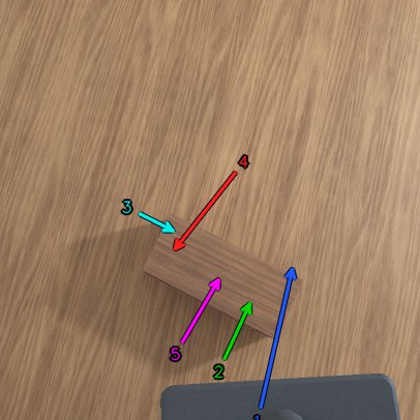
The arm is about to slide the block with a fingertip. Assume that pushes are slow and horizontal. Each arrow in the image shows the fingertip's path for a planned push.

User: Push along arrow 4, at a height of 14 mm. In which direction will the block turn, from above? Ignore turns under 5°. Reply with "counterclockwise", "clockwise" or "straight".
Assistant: counterclockwise
